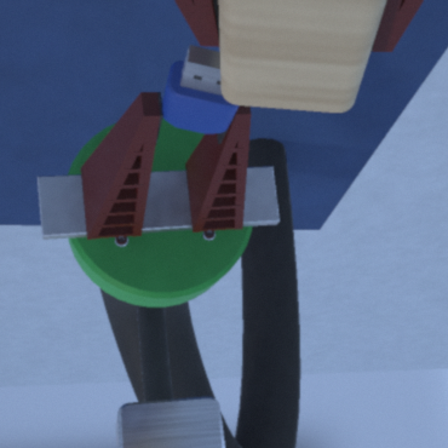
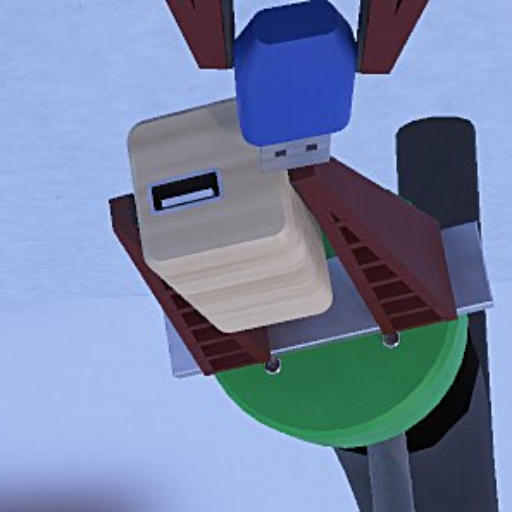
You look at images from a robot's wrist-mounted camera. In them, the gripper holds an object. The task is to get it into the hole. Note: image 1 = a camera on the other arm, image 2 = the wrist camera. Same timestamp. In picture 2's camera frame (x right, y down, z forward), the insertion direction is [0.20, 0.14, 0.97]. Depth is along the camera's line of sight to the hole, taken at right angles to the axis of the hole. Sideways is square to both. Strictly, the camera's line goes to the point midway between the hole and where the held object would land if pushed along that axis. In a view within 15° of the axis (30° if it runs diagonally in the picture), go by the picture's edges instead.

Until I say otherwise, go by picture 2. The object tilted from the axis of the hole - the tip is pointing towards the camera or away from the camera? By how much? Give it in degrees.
2.7 degrees towards
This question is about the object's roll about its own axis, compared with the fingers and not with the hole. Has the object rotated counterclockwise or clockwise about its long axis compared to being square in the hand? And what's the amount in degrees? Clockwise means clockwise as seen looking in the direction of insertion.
14.5 degrees counterclockwise
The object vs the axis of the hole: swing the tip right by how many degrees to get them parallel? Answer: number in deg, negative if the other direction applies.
13.2
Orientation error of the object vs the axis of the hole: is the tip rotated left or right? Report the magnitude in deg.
13.2 degrees left
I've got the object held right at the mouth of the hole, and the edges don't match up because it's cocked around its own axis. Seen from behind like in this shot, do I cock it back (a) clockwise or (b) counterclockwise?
a
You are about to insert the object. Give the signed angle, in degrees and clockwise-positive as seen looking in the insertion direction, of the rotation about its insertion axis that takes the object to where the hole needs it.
+2.9°
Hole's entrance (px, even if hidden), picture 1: (309, 60)
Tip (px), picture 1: (214, 59)
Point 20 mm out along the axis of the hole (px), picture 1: (300, 109)
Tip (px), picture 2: (293, 157)
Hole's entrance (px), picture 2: (185, 191)
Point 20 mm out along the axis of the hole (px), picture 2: (150, 147)
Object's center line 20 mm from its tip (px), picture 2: (294, 86)
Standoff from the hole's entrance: 2.9 mm
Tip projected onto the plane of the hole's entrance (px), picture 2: (295, 163)
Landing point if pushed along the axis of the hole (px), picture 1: (214, 51)
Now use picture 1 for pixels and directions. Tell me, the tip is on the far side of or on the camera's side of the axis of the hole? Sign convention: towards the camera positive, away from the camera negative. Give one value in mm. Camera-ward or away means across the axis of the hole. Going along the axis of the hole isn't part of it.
-0.1
